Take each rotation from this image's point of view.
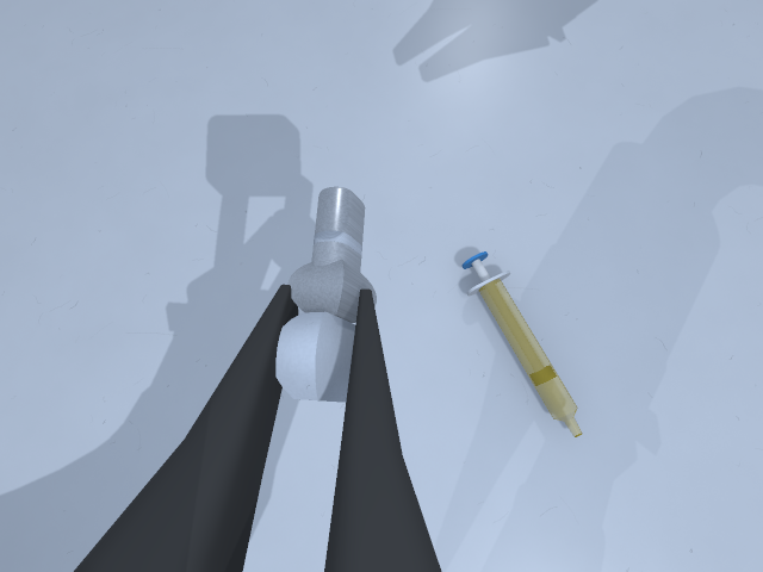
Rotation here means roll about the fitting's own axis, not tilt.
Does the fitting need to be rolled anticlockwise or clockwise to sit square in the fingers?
Clockwise
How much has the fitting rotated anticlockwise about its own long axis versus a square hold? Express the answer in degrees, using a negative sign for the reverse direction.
22.7
